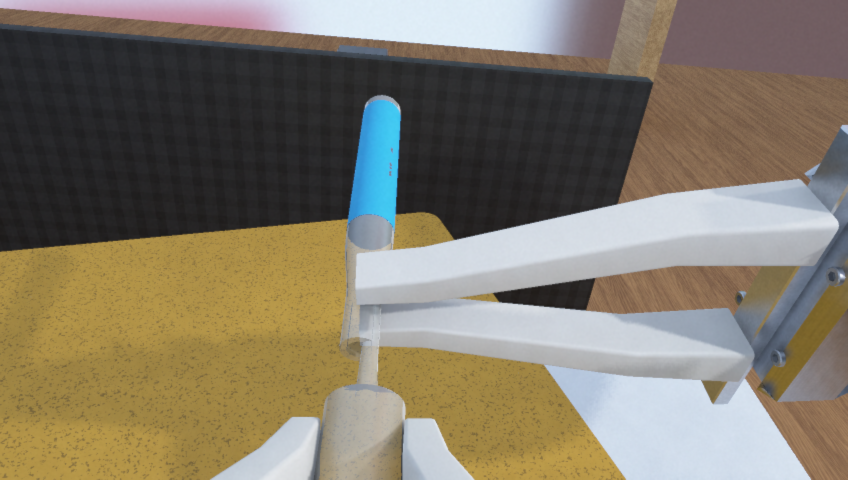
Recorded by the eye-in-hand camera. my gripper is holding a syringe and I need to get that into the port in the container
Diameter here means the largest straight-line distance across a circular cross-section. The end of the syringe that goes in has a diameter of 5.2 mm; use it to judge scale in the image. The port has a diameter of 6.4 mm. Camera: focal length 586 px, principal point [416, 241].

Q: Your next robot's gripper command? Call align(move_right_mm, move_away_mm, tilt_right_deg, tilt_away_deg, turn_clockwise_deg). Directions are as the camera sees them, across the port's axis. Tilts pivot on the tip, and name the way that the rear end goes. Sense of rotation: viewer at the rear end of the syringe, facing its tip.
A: align(-2.8, 3.0, 0, 0, 0)
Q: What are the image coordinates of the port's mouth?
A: [358, 349]
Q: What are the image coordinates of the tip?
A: [370, 345]
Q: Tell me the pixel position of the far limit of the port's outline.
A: [358, 357]
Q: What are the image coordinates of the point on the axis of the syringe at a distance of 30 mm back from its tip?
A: [360, 457]
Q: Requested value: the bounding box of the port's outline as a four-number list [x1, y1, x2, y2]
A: [346, 341, 371, 357]
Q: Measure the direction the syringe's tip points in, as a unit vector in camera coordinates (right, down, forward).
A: [0.01, -0.67, 0.74]
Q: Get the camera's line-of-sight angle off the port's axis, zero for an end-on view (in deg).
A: 53°
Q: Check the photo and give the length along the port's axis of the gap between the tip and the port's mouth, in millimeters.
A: 0.9 mm
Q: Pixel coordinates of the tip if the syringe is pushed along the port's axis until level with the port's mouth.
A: [370, 343]
